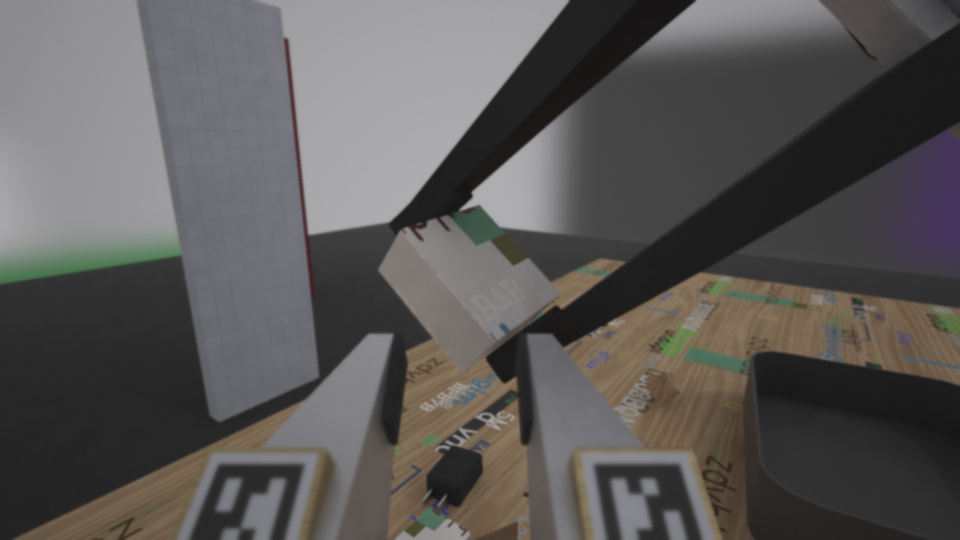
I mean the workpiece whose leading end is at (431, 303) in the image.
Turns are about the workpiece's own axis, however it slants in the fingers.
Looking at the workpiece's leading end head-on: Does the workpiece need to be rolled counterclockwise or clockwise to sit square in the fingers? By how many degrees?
clockwise, 5.8°
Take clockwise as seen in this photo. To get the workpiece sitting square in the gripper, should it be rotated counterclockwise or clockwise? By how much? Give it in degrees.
clockwise, 5.8°
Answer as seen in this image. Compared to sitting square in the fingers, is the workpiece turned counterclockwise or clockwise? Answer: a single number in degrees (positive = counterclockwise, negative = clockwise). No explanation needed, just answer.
+5.8
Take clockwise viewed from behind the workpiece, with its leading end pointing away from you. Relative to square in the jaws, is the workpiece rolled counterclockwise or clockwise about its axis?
clockwise
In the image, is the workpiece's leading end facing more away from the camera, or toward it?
toward
